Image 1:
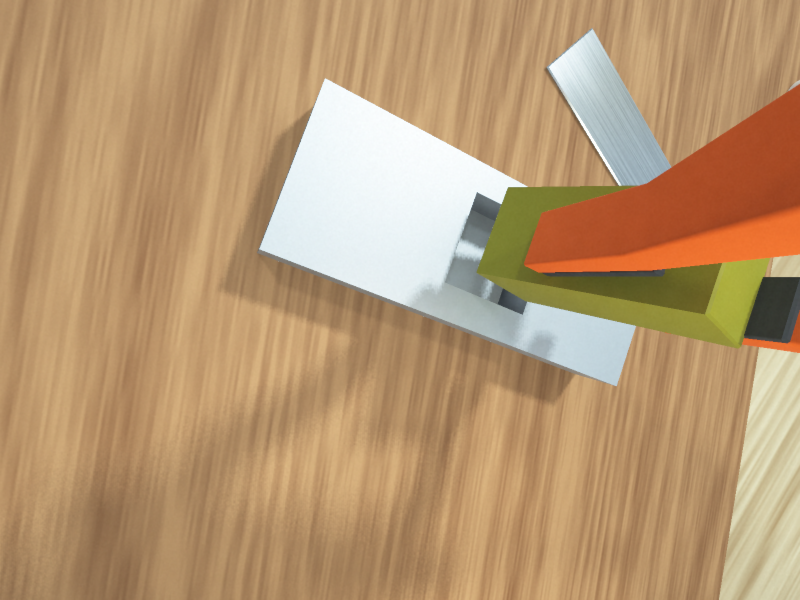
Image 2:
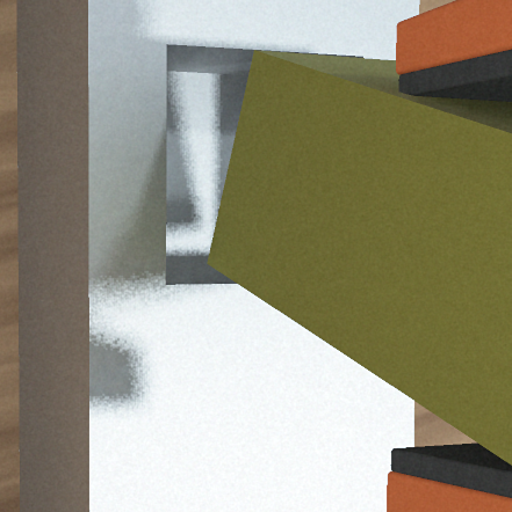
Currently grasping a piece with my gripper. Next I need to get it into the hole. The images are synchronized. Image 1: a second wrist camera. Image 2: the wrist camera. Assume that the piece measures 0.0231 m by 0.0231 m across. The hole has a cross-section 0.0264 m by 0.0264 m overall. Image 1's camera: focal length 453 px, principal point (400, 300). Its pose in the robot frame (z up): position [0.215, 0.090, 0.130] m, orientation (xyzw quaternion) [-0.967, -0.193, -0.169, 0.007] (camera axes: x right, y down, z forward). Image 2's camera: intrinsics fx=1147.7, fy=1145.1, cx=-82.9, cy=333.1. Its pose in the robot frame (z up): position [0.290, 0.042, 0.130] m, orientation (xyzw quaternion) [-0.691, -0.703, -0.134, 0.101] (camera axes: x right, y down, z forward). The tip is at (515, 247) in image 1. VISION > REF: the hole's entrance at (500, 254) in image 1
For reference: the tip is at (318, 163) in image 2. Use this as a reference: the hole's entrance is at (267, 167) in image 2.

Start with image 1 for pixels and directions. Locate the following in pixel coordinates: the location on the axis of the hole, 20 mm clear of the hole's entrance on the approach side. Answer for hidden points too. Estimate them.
(545, 251)
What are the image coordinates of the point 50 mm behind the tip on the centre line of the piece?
(737, 272)
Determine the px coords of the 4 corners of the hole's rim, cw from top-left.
(476, 191), (551, 229), (522, 314), (444, 282)
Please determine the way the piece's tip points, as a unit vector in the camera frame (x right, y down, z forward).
[-0.61, -0.18, 0.77]
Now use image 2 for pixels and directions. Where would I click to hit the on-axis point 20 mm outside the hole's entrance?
(393, 149)
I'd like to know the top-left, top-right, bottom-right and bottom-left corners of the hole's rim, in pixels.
(166, 44), (363, 56), (361, 281), (166, 284)
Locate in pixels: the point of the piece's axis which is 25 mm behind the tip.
(485, 236)
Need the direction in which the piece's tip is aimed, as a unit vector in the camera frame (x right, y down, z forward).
[-0.30, -0.39, 0.87]
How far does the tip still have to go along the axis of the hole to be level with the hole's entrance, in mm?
6 mm
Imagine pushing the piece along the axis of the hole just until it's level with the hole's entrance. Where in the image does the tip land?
(281, 168)
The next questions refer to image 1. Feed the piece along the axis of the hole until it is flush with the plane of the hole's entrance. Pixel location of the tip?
(502, 248)
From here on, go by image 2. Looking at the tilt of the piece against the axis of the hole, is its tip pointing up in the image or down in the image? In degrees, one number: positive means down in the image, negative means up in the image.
-20
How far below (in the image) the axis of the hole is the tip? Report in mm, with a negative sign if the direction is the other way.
0
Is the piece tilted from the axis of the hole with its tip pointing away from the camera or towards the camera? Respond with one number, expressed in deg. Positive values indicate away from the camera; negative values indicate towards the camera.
+4
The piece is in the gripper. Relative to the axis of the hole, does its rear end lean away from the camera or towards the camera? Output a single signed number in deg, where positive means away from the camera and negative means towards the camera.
-4
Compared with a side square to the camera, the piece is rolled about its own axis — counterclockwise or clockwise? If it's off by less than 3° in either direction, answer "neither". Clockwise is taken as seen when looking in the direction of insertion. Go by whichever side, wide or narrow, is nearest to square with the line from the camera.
Counterclockwise
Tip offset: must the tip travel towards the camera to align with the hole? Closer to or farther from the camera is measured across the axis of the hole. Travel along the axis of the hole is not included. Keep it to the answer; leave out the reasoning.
Yes
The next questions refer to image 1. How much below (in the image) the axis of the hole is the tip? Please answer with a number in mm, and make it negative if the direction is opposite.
-2
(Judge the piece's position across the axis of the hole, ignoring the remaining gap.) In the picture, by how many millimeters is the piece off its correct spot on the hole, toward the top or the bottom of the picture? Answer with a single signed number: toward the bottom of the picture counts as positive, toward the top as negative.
-2 mm
